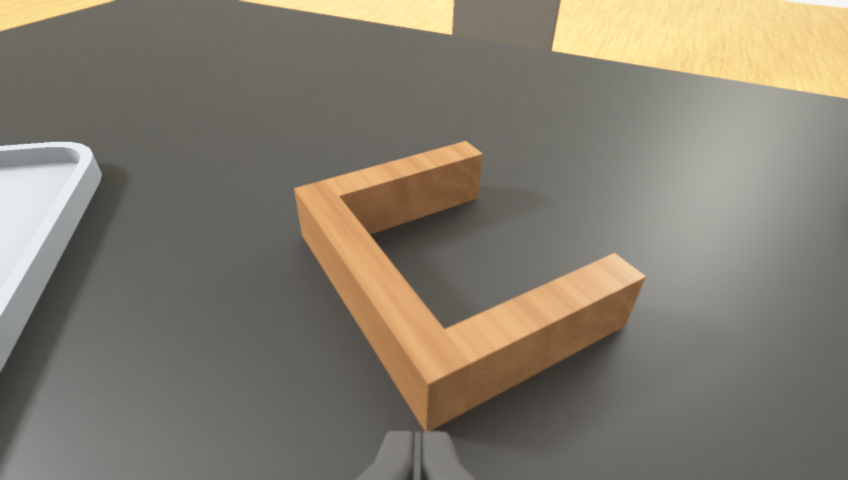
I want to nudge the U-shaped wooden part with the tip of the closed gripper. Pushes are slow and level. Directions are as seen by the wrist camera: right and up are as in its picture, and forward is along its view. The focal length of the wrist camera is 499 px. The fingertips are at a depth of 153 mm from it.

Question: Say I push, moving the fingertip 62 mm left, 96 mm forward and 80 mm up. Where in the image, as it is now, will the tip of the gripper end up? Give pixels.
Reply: (295, 216)

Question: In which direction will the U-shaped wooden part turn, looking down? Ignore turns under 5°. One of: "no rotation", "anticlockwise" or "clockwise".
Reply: no rotation
